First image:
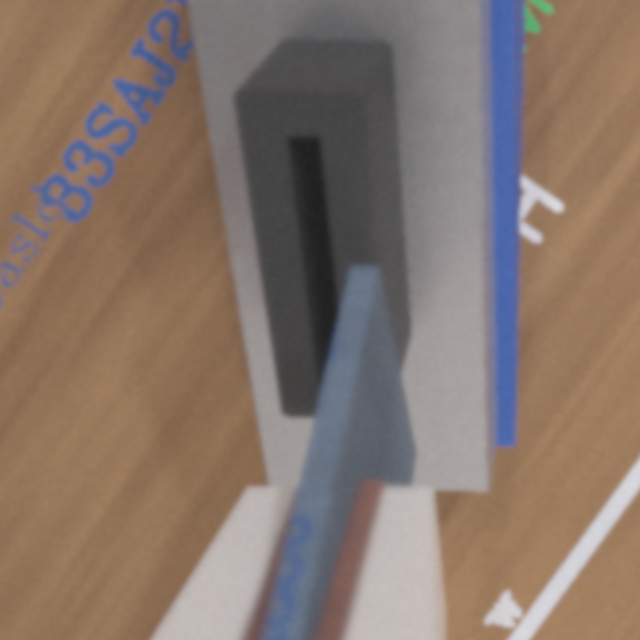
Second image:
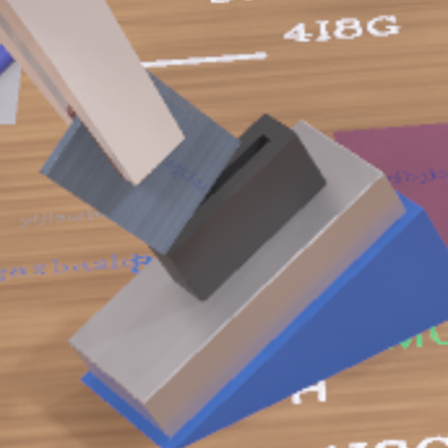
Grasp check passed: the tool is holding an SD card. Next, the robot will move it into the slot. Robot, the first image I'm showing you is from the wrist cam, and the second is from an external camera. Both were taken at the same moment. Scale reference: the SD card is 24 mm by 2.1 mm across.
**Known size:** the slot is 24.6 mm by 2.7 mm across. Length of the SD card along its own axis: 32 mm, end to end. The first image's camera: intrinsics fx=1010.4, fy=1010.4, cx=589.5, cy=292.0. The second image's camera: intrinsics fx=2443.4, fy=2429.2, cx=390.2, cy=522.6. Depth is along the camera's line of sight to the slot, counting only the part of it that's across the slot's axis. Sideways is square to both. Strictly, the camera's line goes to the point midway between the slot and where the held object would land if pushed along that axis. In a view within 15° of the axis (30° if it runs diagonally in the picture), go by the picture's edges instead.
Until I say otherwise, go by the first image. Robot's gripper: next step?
Tilt the SD card's back end 5.6° left and 14.0° towards the camera, pivoting on its leading end. Move the SD card 8.2 mm left and 2.8 mm towards the camera. Then guide it straight in.
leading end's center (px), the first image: x=387, y=367
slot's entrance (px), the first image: x=319, y=270
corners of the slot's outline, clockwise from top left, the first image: x=286, y=135, x=320, y=136, x=347, y=386, x=318, y=385
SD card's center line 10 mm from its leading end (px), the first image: x=369, y=466
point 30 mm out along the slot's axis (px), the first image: x=207, y=510
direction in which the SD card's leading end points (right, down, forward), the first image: [0.00, -0.71, 0.70]
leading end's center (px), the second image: x=200, y=197
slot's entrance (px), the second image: x=217, y=183
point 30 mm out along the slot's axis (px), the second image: x=141, y=71
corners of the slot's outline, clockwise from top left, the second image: x=164, y=227, x=262, y=134, x=270, y=139, x=172, y=233
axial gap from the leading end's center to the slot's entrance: 6.3 mm
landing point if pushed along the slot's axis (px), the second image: x=215, y=219
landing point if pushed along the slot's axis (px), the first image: x=399, y=326
